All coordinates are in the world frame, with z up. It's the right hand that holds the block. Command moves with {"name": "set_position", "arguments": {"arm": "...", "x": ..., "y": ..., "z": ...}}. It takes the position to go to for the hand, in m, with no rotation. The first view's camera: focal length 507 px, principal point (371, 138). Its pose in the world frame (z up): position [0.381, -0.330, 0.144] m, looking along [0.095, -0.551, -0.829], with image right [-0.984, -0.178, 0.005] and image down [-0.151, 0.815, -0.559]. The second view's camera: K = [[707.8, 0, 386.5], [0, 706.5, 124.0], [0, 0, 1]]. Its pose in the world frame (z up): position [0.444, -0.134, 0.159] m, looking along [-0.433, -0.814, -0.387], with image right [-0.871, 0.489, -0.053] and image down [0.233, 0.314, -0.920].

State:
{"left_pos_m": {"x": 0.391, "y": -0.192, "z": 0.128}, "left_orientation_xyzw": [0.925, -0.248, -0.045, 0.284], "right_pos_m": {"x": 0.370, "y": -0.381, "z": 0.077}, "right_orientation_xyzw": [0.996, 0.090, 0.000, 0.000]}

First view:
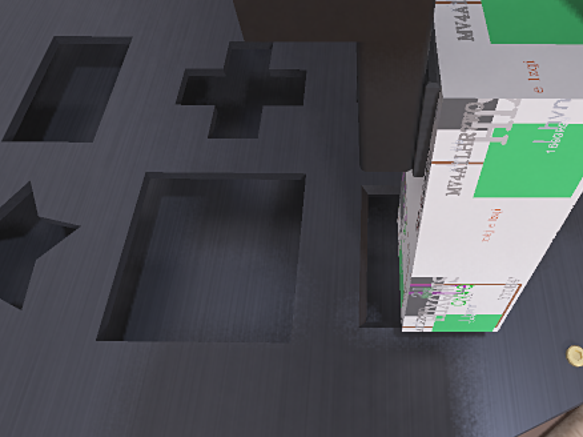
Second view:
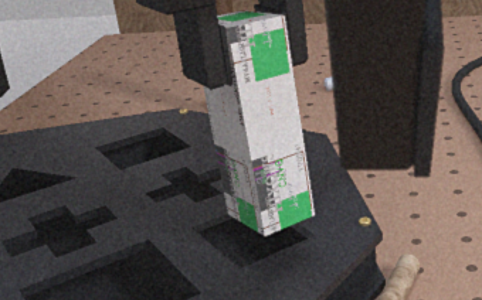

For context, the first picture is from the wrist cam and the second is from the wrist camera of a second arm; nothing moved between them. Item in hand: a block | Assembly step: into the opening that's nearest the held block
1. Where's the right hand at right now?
{"x": 0.370, "y": -0.381, "z": 0.077}
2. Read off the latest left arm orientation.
[0.925, -0.248, -0.045, 0.284]
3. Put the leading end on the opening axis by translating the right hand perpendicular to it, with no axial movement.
{"name": "set_position", "arguments": {"arm": "right", "x": 0.376, "y": -0.390, "z": 0.077}}
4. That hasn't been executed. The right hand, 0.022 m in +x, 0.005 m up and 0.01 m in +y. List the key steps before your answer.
Now at {"x": 0.370, "y": -0.381, "z": 0.077}
Move by {"x": 0.022, "y": 0.010, "z": 0.005}
x: 0.370 + 0.022 = 0.392
y: -0.381 + 0.010 = -0.371
z: 0.077 + 0.005 = 0.082
Final answer: {"name": "set_position", "arguments": {"arm": "right", "x": 0.392, "y": -0.371, "z": 0.082}}
